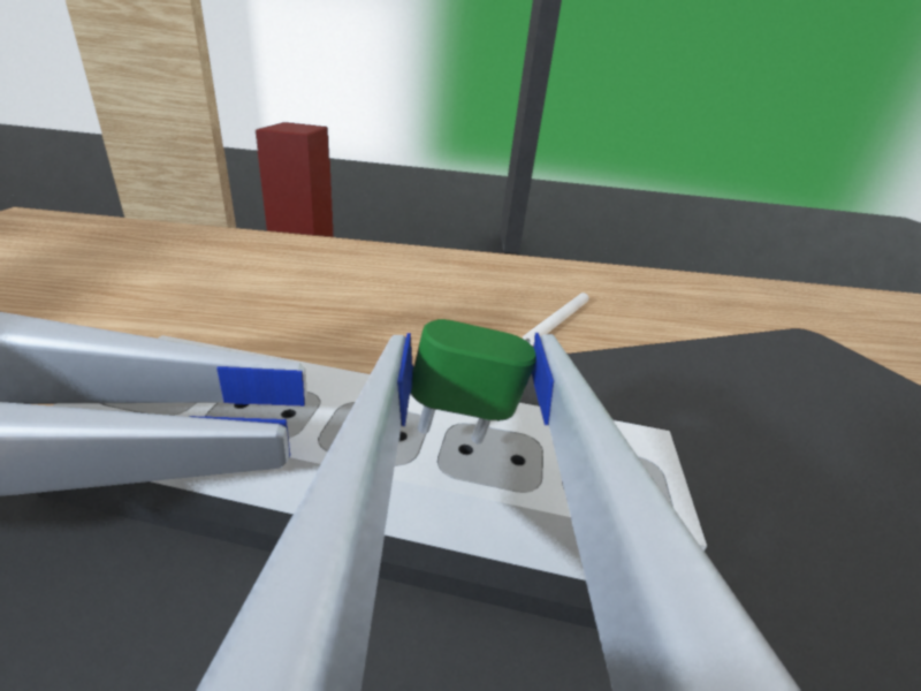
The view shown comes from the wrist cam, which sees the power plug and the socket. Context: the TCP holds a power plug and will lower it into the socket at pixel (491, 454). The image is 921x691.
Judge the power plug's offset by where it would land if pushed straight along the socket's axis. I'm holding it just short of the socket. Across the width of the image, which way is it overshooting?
To the left.

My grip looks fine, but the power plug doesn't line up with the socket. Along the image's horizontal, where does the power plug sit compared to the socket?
To the left of it.

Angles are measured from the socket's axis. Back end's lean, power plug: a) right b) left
a

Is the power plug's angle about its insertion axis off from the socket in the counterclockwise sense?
Yes.

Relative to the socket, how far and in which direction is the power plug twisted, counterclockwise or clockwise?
It's twisted 11° counterclockwise.

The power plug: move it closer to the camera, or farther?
Farther

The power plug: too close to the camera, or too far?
Too close
